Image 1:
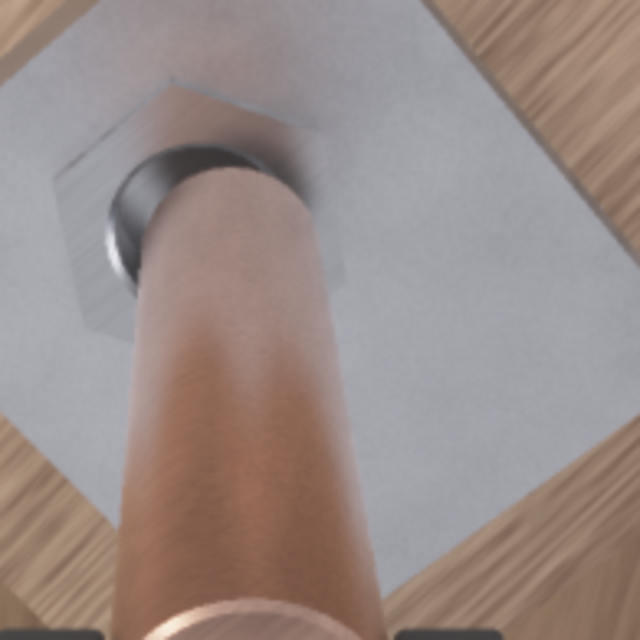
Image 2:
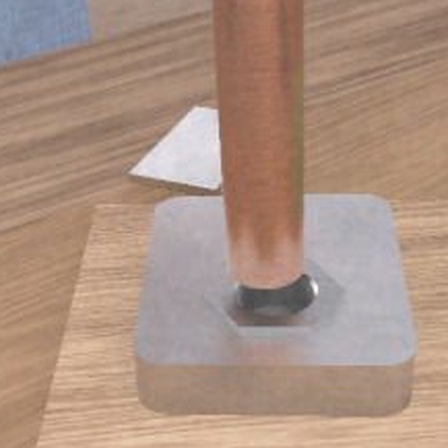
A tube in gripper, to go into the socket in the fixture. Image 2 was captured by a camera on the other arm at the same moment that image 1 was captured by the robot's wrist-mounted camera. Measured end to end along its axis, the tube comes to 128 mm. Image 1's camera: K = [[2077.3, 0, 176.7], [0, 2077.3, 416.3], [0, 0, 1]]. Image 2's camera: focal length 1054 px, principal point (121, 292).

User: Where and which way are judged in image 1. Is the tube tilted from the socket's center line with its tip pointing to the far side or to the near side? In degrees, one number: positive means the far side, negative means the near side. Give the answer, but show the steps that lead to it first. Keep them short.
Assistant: Tip at (230, 254)
50 mm back along its center line: (236, 386)
If it were straight, that would be at (240, 404)
The difference has a component of 17.8 px to the near side
At about 7.74 px/mm, that's 17.8 / 7.74 = 2.3 mm
Its back end leans asin(2.3 / 50) = 3° that way, so its tip points to the far side
Answer: +3
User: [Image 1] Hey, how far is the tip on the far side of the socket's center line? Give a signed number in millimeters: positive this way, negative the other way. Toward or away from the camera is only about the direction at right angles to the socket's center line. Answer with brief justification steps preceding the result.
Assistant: Image 1: tip at (230, 254), socket at (201, 233)
Image 2: tip at (265, 265), socket at (275, 290)
Let g be the gap along the axis, d the offset away from image 1's camera, and s the offset to the right in image 1
s ≈ 4.0 mm
In image 1 it looks 3.0 mm out along the axis: 0.34 g + 0.94 d - 0.02 s = 3.0
In image 2 it looks 8.0 mm out along the axis: 0.81 g + 0.46 d + 0.35 s = 8.0
Solving: g = 7.9 mm, d = 0.4 mm
Answer: +0.4
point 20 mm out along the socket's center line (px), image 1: (202, 284)
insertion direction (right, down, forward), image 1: [0.00, -0.42, 0.91]
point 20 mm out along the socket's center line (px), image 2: (275, 238)
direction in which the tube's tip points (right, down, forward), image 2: [0.11, 0.79, 0.61]
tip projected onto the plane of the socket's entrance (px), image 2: (265, 285)
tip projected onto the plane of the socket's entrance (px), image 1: (229, 234)
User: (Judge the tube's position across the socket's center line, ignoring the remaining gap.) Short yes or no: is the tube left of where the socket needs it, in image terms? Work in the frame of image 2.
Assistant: Yes
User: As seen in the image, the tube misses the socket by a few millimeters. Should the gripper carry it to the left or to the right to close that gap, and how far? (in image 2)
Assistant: To the right, 3.0 mm
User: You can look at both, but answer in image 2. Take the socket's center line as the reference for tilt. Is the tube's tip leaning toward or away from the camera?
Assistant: It's leaning away from the camera.
